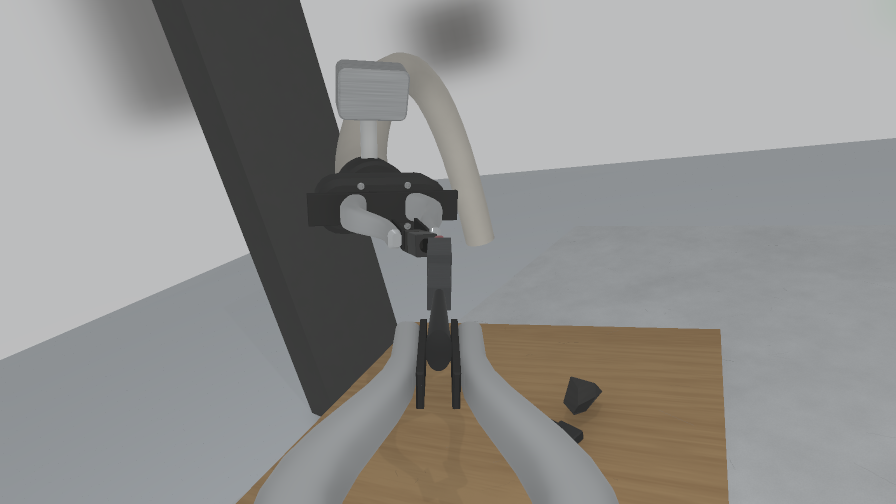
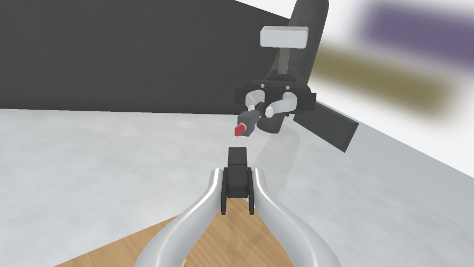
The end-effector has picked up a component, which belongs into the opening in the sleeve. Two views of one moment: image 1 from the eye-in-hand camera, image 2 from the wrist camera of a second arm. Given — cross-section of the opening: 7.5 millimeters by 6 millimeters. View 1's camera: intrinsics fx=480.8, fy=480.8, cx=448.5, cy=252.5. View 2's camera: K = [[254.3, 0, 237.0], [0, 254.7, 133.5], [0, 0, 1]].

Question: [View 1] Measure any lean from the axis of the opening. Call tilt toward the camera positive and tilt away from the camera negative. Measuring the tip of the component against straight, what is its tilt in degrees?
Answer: -11.1°
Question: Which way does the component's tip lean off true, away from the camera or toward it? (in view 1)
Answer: Away
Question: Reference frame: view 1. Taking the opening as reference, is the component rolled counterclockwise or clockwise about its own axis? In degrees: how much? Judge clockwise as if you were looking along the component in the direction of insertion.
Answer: 0.0°
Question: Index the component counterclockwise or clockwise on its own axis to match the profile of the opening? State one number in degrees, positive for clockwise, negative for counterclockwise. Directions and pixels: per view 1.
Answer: 0.0
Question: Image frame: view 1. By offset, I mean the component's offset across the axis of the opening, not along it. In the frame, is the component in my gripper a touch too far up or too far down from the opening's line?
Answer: up
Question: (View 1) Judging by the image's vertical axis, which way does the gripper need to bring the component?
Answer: Down
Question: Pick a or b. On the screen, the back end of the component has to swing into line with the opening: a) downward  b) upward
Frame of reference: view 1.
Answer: b
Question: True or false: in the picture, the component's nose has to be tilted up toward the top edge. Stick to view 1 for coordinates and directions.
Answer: False
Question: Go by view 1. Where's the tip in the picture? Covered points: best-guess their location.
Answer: (439, 241)
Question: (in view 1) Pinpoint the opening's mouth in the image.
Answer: (426, 245)
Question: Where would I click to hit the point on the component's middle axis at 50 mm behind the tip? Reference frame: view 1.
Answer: (439, 287)
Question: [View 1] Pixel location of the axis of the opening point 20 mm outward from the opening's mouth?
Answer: (437, 249)
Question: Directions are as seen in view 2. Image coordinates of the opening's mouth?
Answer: (237, 154)
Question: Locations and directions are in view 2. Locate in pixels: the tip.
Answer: (237, 132)
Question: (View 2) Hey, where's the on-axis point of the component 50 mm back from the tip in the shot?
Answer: (252, 117)
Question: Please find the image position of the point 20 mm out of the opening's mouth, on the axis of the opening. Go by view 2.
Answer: (237, 138)
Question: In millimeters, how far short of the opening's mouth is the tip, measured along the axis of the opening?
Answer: 22 mm
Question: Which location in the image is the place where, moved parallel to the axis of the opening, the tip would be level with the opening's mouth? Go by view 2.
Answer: (236, 149)
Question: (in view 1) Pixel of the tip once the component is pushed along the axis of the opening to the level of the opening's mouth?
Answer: (427, 238)
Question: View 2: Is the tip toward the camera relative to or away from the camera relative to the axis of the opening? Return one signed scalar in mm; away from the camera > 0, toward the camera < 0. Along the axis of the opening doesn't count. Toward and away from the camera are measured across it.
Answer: -4
